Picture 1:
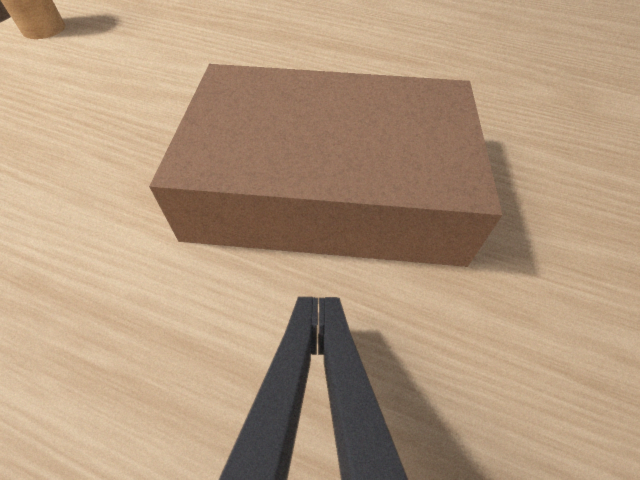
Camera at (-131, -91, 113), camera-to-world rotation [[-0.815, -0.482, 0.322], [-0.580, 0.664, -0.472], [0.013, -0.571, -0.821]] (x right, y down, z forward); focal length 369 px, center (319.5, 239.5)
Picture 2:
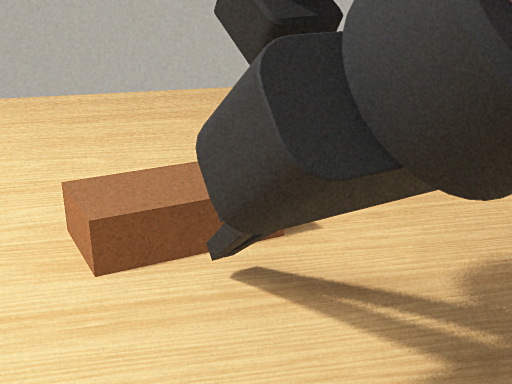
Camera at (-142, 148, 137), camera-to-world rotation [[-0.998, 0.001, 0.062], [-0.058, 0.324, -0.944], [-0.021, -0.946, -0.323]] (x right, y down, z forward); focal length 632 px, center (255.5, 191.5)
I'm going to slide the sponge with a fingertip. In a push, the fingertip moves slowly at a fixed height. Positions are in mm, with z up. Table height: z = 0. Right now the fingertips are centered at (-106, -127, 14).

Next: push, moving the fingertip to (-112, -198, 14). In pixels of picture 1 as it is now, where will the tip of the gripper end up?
(442, 175)

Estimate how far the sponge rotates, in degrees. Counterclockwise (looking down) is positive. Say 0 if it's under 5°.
27
